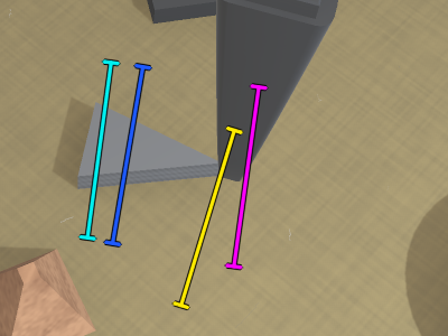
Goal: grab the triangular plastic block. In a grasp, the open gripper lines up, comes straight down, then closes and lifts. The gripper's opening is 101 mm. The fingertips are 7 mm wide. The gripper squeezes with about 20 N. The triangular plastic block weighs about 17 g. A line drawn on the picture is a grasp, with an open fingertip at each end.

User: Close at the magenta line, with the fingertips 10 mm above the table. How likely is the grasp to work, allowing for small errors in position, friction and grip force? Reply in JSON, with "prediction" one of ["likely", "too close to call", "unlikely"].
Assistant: {"prediction": "unlikely"}
